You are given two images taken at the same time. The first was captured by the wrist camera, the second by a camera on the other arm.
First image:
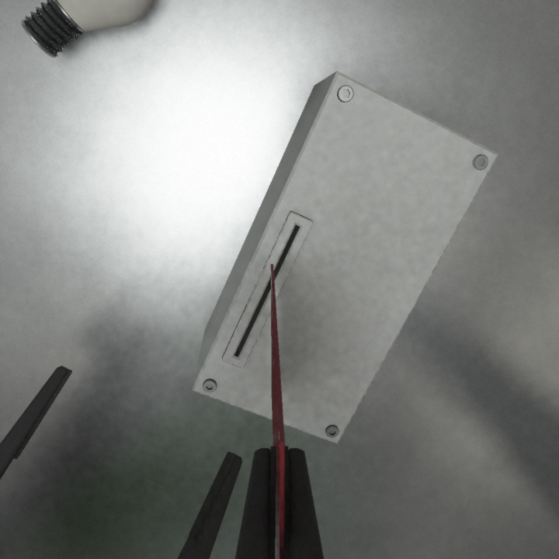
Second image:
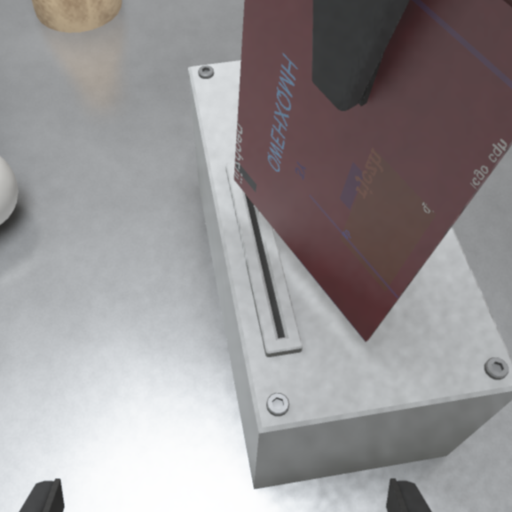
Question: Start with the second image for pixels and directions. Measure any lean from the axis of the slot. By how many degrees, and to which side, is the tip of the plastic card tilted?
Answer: 3° to the left

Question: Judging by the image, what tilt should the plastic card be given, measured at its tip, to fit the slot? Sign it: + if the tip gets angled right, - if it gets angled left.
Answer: 3°

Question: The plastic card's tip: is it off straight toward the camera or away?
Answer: Away, by 6°.

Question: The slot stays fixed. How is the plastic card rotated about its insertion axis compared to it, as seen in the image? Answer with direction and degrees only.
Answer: counterclockwise 25 degrees

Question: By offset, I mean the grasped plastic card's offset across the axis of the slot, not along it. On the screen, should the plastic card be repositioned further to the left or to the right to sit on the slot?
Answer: It should be repositioned further to the left.

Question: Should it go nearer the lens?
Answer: No
